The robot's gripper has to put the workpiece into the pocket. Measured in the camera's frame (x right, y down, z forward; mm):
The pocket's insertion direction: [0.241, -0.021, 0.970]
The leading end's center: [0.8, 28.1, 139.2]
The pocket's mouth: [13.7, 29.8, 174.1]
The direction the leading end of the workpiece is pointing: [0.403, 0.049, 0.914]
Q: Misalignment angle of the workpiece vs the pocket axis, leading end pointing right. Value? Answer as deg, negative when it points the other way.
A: 10
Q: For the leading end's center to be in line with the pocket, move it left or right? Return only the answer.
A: Right
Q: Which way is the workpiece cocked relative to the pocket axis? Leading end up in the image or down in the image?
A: Down
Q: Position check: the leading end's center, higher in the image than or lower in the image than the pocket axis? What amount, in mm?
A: 2.5 mm higher
